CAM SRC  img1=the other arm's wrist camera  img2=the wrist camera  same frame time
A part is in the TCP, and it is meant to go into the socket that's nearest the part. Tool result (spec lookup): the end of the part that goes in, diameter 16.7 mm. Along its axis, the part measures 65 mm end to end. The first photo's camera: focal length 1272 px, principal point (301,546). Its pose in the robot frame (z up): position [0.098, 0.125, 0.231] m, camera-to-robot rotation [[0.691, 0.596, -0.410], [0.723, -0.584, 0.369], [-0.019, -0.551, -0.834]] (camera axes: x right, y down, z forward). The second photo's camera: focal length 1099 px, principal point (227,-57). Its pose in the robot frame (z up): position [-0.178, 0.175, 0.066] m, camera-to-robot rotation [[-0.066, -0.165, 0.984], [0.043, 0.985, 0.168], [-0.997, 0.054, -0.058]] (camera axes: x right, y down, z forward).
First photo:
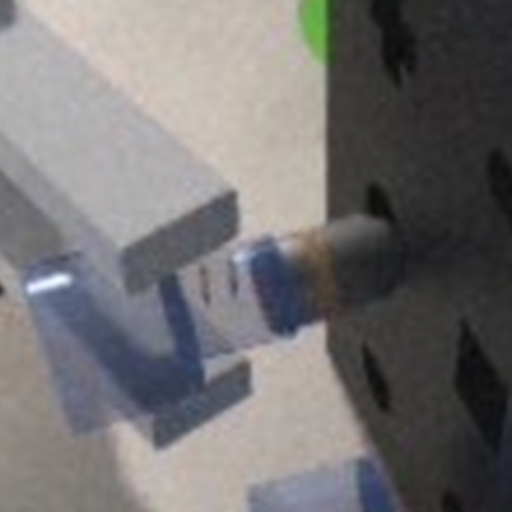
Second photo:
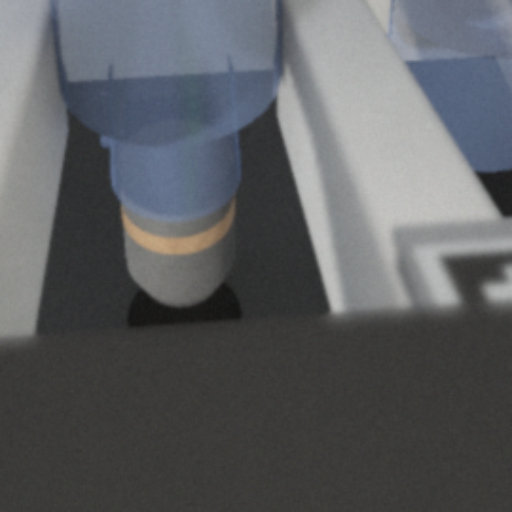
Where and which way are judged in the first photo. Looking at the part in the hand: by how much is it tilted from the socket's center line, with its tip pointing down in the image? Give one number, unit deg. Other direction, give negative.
0.0
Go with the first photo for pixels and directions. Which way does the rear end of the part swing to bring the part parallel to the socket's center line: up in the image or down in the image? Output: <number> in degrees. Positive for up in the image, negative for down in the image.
0.0
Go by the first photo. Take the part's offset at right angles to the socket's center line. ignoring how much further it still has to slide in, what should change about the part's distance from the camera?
make it farther
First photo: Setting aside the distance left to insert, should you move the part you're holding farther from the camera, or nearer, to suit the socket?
Farther
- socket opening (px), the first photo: (383,228)
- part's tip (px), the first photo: (393,252)
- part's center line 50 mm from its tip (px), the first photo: (131,328)
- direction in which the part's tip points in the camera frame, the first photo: [0.93, -0.31, 0.18]
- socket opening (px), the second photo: (184,315)
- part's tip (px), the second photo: (181,276)
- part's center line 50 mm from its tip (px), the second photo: (168,19)
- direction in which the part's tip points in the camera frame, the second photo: [0.01, 0.84, 0.54]
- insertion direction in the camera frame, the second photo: [0.01, 0.84, 0.54]
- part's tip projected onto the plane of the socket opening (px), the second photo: (182,280)
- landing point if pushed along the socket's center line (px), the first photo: (397,251)
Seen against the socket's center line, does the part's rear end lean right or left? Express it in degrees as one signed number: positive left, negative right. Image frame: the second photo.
0.0
